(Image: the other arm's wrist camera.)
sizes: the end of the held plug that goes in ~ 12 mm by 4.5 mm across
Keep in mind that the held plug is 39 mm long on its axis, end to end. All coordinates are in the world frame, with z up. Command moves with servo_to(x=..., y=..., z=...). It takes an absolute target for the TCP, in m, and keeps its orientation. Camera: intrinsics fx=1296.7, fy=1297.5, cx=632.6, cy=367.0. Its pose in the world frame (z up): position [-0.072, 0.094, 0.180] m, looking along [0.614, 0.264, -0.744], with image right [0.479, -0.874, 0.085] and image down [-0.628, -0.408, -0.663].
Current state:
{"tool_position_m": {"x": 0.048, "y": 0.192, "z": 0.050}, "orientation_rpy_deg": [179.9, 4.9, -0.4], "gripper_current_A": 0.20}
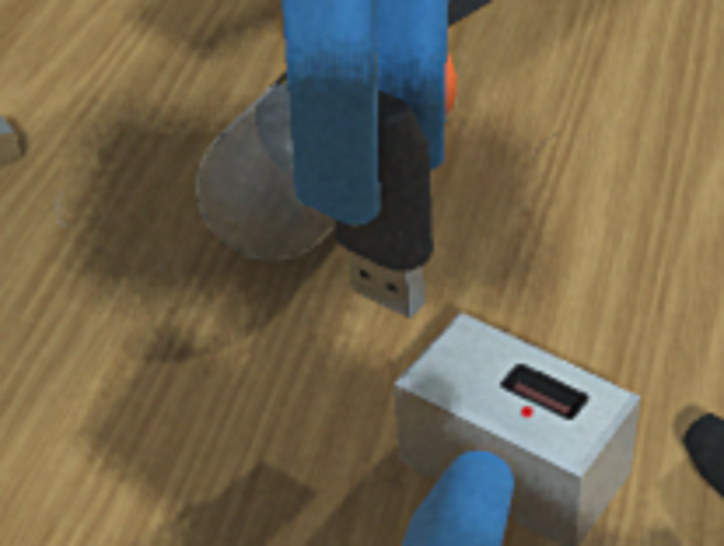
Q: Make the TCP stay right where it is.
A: servo_to(x=0.048, y=0.192, z=0.050)
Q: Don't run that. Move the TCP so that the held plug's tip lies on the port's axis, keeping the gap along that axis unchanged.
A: servo_to(x=0.047, y=0.161, z=0.050)
